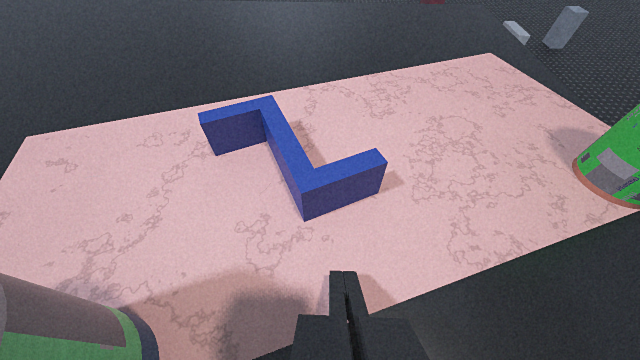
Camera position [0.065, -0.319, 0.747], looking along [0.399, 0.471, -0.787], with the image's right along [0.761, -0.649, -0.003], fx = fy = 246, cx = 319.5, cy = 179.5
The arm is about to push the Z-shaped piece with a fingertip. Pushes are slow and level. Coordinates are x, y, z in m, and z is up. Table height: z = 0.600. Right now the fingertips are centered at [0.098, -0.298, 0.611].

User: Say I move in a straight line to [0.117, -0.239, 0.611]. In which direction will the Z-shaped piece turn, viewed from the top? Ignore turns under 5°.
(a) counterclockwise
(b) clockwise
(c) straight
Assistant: c
